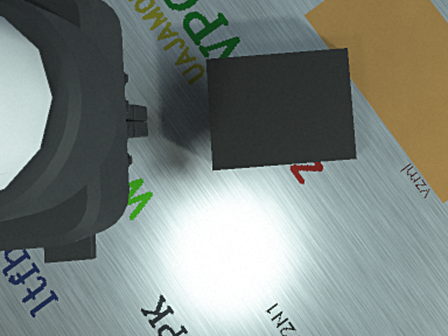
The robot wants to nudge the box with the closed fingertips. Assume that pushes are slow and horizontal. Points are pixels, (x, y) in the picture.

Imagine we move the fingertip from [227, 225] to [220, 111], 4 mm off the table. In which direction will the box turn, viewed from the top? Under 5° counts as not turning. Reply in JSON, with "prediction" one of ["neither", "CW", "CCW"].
{"prediction": "CW"}

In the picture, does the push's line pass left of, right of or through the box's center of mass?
Left of it

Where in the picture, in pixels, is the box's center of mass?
[283, 109]

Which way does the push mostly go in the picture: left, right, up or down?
up
